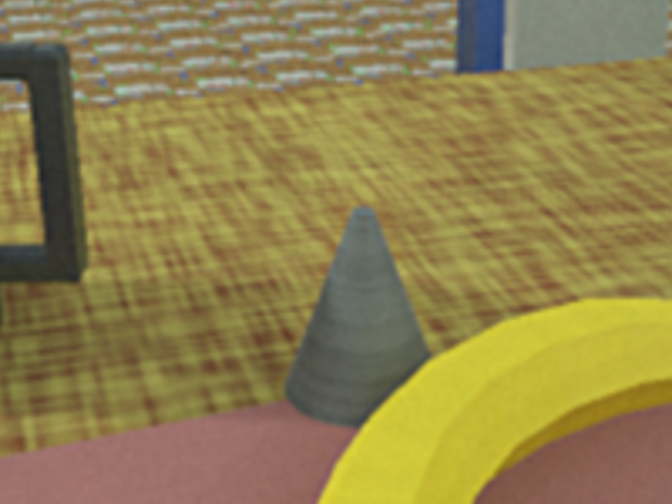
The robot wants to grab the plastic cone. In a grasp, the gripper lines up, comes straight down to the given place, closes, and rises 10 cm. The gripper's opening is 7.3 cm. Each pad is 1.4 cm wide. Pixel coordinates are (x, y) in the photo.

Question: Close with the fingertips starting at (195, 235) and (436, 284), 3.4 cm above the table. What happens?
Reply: It's held firmly, and lifts cleanly.
